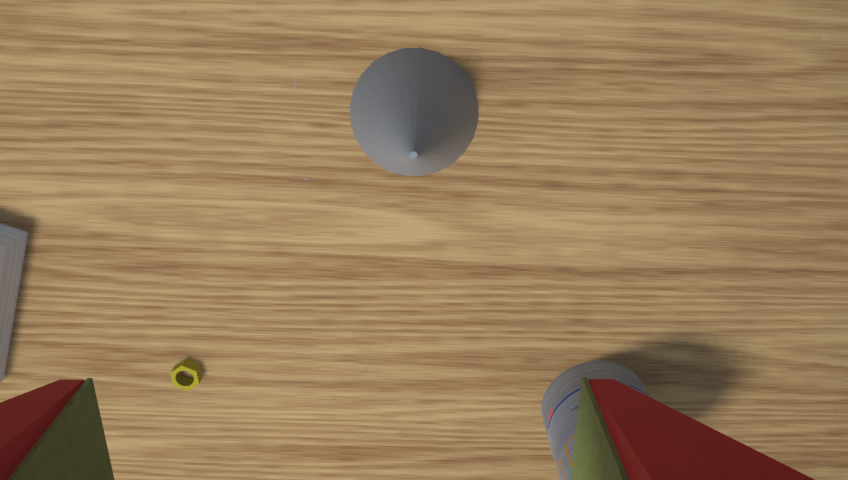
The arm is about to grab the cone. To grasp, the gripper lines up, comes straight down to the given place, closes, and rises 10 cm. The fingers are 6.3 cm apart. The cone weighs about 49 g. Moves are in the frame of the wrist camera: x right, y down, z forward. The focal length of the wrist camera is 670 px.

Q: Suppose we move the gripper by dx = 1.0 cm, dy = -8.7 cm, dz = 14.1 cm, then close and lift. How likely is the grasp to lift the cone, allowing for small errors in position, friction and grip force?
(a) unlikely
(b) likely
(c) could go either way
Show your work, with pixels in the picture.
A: Open fingertips: [327, 62] and [511, 62]
Their height above the table: 4.9 cm
Way in: clear.
Between the pads: nothing. They close 1.1 cm to the side of it.
Answer: a
